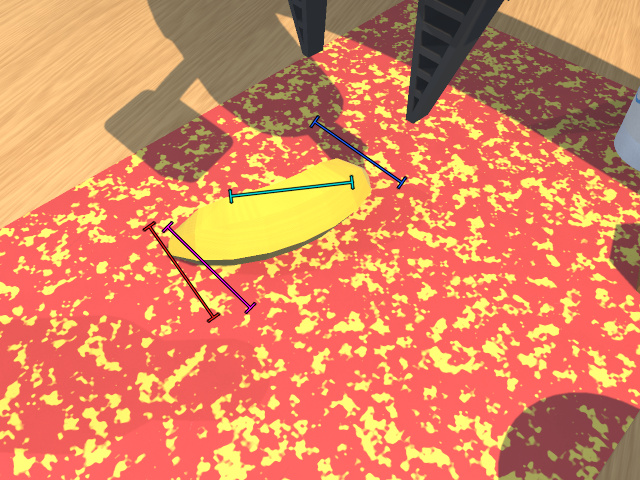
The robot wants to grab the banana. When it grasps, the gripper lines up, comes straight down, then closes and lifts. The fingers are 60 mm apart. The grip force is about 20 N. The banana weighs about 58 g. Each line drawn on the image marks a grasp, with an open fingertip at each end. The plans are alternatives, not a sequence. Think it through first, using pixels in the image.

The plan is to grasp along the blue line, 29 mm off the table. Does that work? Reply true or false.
Open fingertips: (314, 121) and (401, 182)
Way in: clear.
Between the pads: nothing. They close 5 mm short of it.
Answer: false

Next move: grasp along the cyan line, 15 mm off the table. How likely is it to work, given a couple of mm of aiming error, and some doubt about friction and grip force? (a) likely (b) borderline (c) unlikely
Open fingertips: (230, 196) and (352, 182)
Way in: a finger hits the banana at (355, 172).
Answer: c
